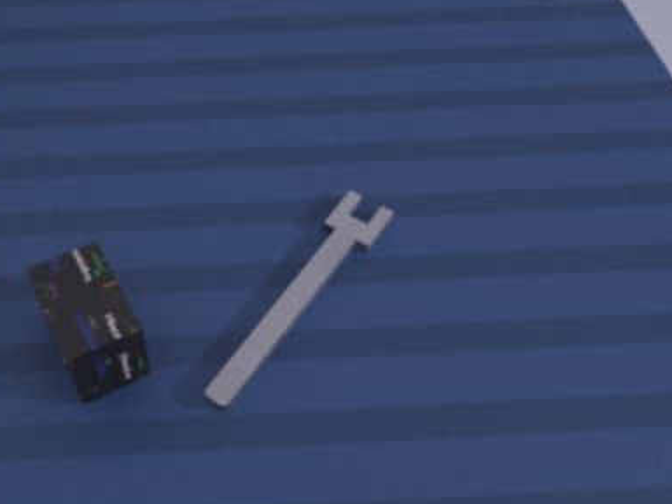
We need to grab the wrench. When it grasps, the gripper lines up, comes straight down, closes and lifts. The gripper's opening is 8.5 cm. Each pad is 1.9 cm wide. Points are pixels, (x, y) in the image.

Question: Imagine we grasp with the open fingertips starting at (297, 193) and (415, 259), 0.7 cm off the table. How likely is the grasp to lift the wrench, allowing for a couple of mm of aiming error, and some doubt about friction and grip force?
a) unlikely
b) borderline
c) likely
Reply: b
